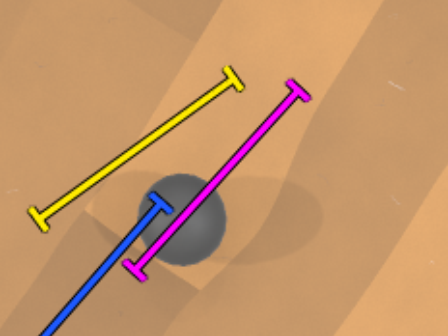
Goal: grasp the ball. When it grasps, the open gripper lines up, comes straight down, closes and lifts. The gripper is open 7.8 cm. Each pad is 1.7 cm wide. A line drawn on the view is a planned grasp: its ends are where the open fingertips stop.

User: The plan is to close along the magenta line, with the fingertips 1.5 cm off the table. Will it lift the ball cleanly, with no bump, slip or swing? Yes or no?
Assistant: Yes
